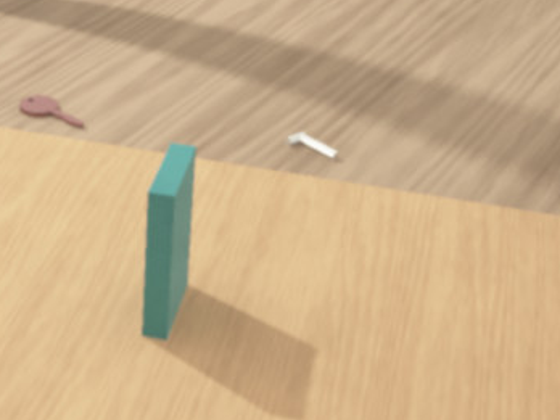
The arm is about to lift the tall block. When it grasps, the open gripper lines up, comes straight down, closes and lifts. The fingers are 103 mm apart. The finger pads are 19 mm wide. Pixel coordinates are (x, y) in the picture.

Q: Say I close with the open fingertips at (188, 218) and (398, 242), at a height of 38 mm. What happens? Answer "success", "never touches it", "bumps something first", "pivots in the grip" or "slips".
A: bumps something first
